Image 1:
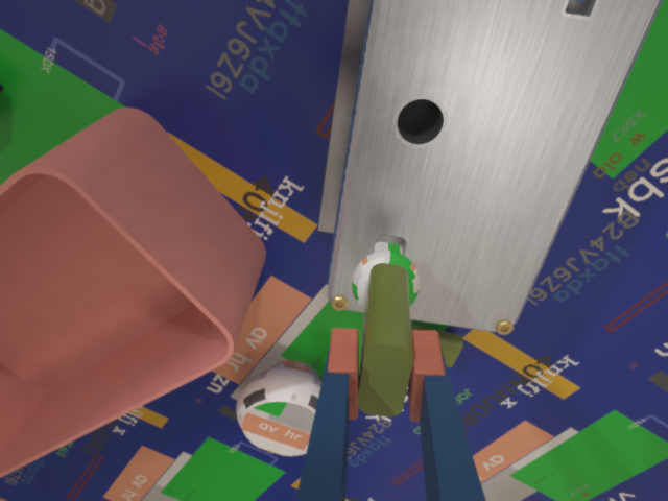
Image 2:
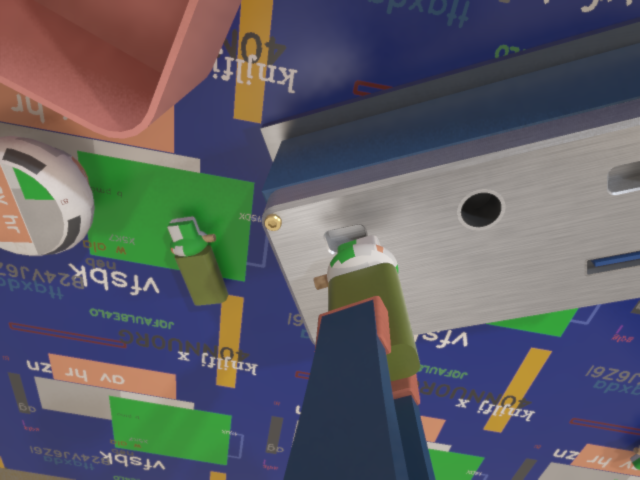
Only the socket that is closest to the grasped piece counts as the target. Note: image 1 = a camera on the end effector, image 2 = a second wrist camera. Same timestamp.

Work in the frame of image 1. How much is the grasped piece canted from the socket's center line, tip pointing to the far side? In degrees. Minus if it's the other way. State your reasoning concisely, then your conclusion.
Tip at (385, 261)
50 mm back along its center line: (384, 358)
If it were straight, that would be at (390, 369)
The difference has a component of 10.7 px to the near side
At about 2.84 px/mm, that's 10.7 / 2.84 = 3.8 mm
Its rear end leans asin(3.8 / 50) = 4° that way, so its tip points to the far side
Answer: 4
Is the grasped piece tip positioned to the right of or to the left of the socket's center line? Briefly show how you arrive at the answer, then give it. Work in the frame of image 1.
Tip at (385, 261), socket at (388, 255)
Gap along the axis ≈ 13.5 mm
Pushed straight in, it lands at (384, 240)
Its miss has a component of 3.2 px left
Scale that way ≈ 2.72 px/mm
Offset = 3.2 / 2.72 = 1.2 mm
Answer: Left
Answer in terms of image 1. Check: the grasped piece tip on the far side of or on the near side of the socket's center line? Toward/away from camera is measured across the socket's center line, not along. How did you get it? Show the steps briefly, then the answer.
Image 1: tip at (385, 261), socket at (388, 255)
Image 2: tip at (359, 250), socket at (346, 239)
Let g be the gap along the axis, d the offset away from image 1's camera, and s the offset to the right in image 1
s ≈ -1.2 mm
In image 1 it looks 2.0 mm out along the axis: 0.54 g + 0.84 d + 0.01 s = 2.0
In image 2 it looks 4.9 mm across the axis (right is positive): -0.86 d + 0.5 s = 4.9
Solving: g = 13.7 mm, d = -6.4 mm
Answer: Near side
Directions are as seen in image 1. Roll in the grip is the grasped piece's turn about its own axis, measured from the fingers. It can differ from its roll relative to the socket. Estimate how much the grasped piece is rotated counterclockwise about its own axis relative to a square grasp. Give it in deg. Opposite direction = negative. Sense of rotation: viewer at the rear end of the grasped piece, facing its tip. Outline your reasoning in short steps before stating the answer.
Across its tip, its midline runs from (372, 259) to (398, 263)
Square in the fingers, that would run from (372, 260) to (399, 261)
So it's rolled about 7° clockwise
Answer: -7
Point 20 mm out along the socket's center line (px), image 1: (390, 287)
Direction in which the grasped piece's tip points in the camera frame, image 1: [0.10, -0.47, 0.88]
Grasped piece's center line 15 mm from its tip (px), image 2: (362, 272)
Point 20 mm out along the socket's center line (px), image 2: (345, 269)
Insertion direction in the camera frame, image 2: [0.07, -0.54, 0.84]
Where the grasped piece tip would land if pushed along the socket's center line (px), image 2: (359, 230)
